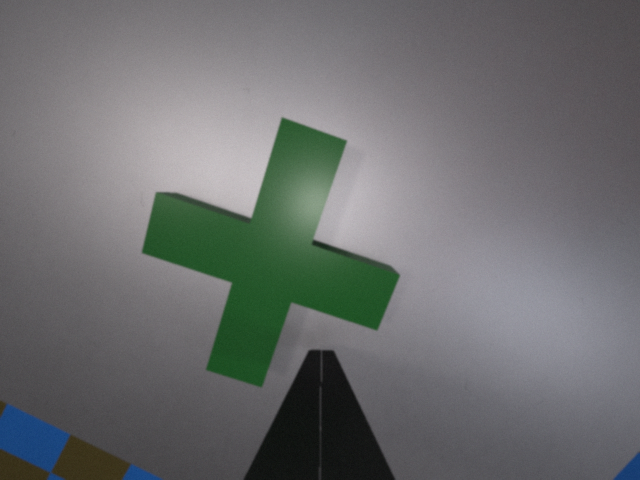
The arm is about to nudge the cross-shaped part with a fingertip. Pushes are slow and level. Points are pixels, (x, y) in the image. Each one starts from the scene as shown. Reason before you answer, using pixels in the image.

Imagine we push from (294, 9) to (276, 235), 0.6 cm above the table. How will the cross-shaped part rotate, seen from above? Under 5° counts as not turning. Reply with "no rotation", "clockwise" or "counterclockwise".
Center of mass: (274, 259)
The line of the push goes through the center of mass.
That leaves almost no lever to turn it.
Answer: no rotation

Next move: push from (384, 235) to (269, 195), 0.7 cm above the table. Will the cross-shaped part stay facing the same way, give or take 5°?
Center of mass: (274, 259)
Looking along the push, its line passes 2.8 cm right of the center of mass.
Pushing on the right turns it counterclockwise.
Answer: No

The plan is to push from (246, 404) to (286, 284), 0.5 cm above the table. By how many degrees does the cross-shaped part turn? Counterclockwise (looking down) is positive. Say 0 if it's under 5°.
Center of mass: (274, 259)
Looking along the push, its line passes 0.9 cm right of the center of mass.
Pushing on the right turns it counterclockwise.
Answer: 14

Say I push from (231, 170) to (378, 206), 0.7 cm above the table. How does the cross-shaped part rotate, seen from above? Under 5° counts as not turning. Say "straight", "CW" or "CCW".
Center of mass: (274, 259)
Looking along the push, its line passes 3.6 cm left of the center of mass.
Pushing on the left turns it clockwise.
Answer: CW

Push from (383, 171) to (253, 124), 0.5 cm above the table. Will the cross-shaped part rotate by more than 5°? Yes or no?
Center of mass: (274, 259)
Looking along the push, its line passes 5.5 cm right of the center of mass.
Pushing on the right turns it counterclockwise.
Answer: Yes
